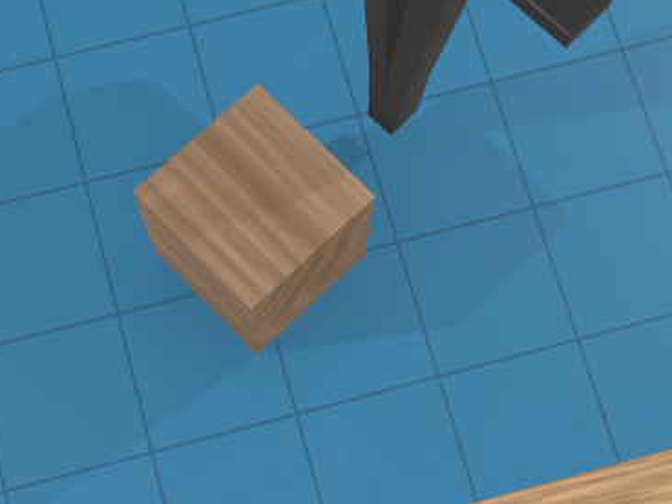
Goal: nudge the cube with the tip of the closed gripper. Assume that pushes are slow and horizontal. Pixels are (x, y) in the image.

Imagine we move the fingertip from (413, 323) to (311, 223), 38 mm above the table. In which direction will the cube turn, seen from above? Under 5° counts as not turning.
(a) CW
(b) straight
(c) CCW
c
